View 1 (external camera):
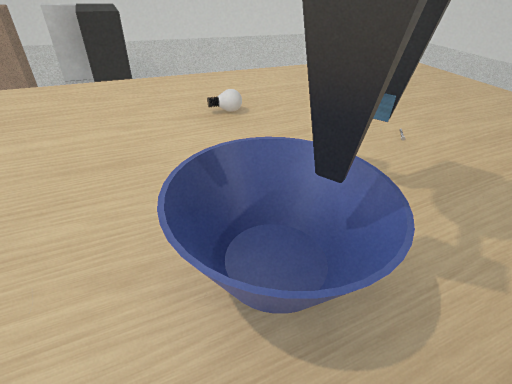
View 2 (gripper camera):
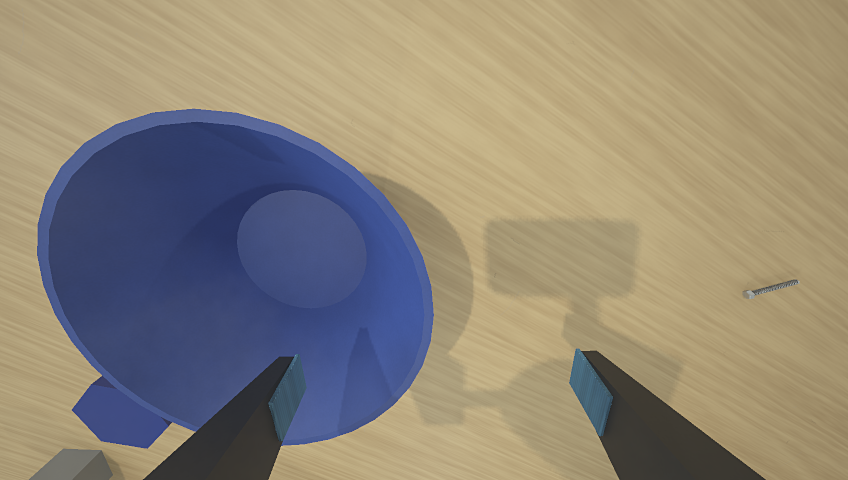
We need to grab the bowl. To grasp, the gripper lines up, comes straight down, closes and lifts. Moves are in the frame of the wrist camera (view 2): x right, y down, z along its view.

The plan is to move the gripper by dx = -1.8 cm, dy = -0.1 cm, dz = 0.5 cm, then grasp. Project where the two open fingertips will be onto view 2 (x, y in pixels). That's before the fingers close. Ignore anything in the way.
(261, 363) and (519, 358)

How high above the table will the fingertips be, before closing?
6.4 cm

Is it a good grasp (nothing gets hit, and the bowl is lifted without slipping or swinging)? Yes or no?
No
